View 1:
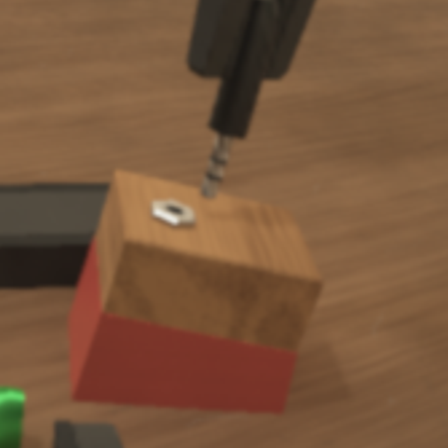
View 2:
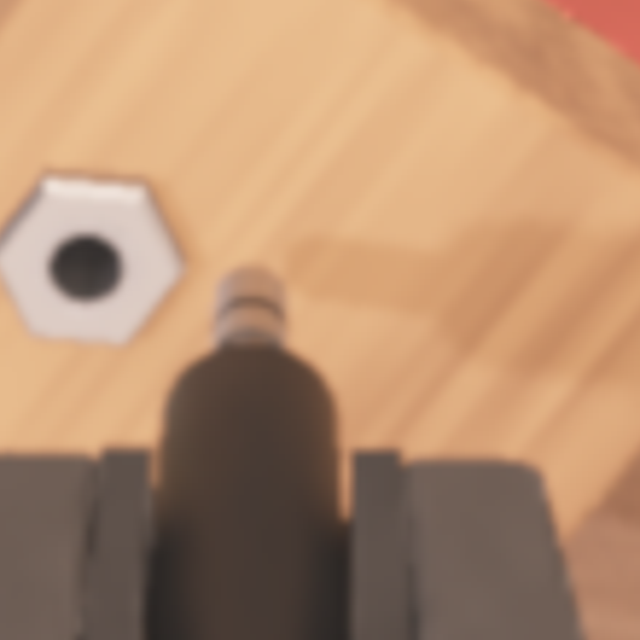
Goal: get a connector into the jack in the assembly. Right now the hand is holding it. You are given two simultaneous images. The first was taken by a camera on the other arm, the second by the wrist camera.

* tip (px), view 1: (207, 197)
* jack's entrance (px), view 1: (174, 209)
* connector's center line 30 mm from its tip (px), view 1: (249, 52)
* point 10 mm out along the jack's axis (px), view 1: (189, 163)
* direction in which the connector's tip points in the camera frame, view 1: [-0.21, 0.92, 0.34]
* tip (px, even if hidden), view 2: (250, 293)
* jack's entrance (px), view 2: (86, 268)
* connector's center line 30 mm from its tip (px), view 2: (249, 605)
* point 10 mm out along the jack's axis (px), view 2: (73, 365)
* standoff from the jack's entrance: 2 mm
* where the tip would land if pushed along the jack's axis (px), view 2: (250, 271)
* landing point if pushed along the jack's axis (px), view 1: (204, 207)
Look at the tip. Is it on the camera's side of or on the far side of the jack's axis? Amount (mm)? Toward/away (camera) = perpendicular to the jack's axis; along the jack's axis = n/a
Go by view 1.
far side, 6 mm
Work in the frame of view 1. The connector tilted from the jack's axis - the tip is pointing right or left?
right
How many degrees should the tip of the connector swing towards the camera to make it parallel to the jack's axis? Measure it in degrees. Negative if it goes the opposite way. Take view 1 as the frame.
-2
